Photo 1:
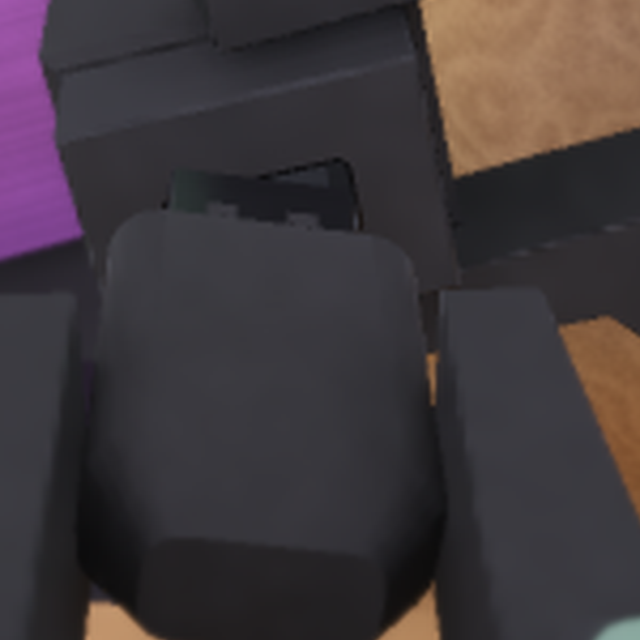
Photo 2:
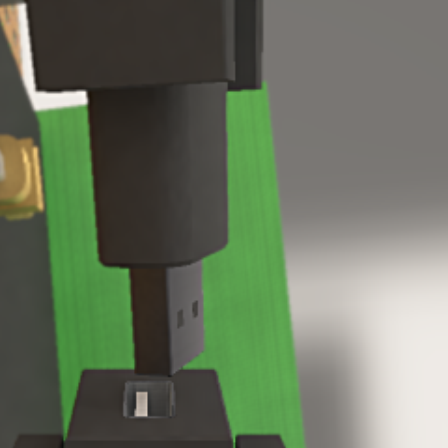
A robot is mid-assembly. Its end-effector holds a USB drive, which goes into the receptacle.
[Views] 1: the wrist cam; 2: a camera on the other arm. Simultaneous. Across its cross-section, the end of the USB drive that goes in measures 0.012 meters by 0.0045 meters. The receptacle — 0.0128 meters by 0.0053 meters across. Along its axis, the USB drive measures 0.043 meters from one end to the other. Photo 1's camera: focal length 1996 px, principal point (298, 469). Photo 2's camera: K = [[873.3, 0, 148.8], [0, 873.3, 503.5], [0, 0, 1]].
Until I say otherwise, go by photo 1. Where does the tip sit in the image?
(257, 207)
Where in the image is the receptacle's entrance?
(263, 216)
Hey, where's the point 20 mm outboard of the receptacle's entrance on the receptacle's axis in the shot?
(275, 344)
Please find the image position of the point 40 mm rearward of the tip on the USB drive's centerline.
(260, 559)
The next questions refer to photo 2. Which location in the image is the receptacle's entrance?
(149, 398)
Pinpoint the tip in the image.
(171, 363)
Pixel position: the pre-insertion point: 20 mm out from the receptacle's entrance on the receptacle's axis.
(149, 221)
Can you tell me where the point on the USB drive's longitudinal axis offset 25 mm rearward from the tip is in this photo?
(161, 128)
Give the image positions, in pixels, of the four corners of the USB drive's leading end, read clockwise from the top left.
(133, 375), (170, 350), (205, 351), (172, 377)
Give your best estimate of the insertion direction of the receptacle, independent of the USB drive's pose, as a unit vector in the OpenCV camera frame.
[0.00, 0.90, 0.43]
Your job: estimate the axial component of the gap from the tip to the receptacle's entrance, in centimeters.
0.4 cm
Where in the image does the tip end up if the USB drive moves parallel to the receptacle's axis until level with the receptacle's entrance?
(170, 398)
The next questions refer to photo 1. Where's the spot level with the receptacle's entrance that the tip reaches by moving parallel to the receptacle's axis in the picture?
(254, 183)
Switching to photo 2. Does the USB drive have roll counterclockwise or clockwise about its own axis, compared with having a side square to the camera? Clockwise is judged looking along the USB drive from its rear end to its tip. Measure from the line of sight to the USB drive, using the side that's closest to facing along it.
clockwise
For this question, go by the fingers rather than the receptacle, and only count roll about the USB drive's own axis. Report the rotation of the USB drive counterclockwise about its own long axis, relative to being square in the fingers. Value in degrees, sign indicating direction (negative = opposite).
-8
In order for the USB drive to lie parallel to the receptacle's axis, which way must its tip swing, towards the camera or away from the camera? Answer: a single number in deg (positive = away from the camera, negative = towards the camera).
2
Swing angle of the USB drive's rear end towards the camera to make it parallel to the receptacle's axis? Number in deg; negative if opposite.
2
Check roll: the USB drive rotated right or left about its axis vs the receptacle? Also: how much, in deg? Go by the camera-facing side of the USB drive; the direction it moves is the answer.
left, 21 degrees
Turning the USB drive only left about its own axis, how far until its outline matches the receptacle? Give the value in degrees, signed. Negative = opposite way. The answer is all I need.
-21
